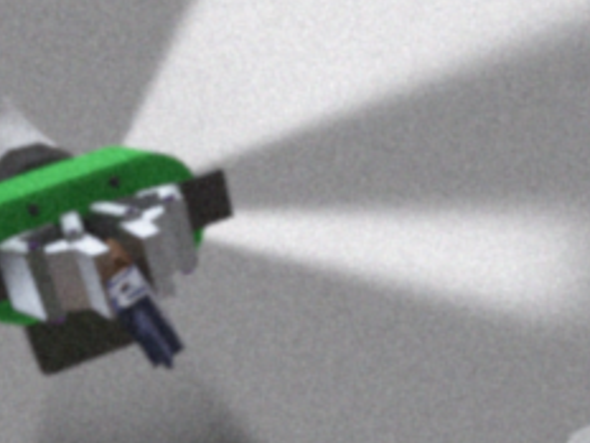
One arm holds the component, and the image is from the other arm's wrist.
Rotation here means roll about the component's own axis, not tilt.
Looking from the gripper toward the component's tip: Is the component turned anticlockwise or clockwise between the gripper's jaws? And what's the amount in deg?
clockwise, 17.0°
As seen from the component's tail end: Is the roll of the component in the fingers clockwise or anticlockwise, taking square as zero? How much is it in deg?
clockwise, 17.0°
